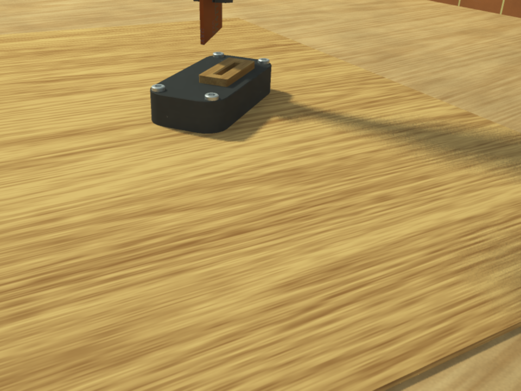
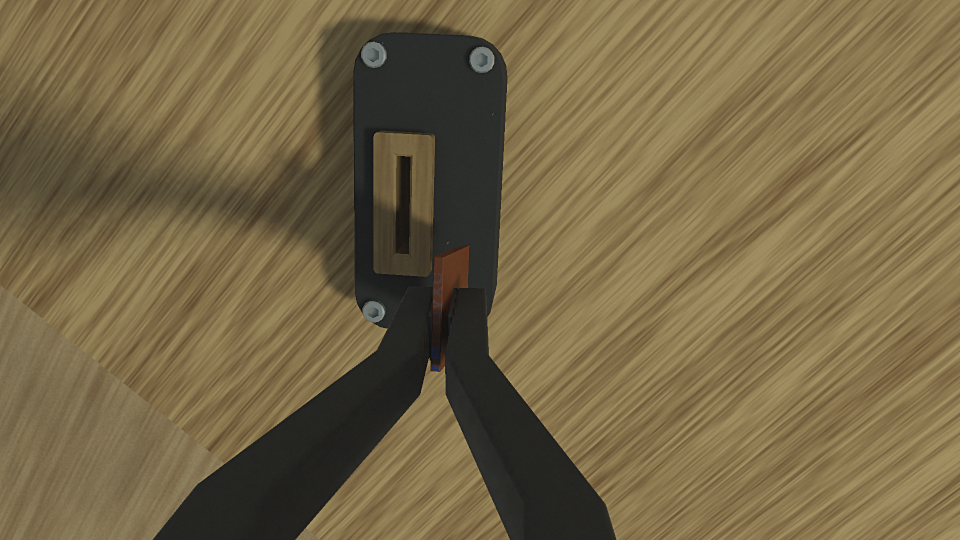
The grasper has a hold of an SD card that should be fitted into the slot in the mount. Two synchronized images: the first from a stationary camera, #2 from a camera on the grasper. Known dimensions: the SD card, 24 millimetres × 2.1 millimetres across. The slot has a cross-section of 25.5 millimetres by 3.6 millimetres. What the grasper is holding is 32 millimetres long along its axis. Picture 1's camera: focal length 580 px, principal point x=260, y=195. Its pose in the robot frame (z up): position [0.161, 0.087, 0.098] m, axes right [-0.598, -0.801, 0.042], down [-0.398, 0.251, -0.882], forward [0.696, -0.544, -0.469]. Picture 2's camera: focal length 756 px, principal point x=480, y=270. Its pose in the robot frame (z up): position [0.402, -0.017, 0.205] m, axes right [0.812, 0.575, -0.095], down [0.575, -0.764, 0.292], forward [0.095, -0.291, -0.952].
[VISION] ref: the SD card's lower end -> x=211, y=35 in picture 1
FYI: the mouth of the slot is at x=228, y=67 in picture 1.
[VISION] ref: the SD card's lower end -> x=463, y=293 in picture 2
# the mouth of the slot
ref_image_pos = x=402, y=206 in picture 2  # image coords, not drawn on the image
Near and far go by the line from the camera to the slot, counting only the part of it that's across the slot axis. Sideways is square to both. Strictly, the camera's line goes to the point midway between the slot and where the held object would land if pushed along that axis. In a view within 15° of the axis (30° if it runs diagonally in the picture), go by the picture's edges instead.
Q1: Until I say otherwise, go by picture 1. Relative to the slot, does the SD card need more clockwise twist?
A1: Yes.
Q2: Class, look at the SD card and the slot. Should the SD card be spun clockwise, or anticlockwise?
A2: clockwise
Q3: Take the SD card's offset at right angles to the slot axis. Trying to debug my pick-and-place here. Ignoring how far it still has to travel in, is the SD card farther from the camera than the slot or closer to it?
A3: Farther
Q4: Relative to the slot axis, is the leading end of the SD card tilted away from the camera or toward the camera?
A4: away
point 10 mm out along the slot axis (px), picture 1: x=228, y=47
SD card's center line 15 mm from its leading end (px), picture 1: x=211, y=7
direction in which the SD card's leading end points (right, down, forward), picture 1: [-0.04, 0.77, 0.63]
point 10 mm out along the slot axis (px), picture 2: x=394, y=215
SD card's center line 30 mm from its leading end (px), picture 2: x=438, y=313
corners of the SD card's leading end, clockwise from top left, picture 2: x=461, y=245, x=469, y=245, x=465, y=341, x=457, y=340
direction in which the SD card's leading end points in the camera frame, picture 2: [0.15, -0.11, 0.98]
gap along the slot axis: 10 mm
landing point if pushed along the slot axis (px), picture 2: x=467, y=281
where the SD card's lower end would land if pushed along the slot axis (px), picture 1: x=211, y=54
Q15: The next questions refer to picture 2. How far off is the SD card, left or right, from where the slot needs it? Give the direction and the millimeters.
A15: 24 mm right
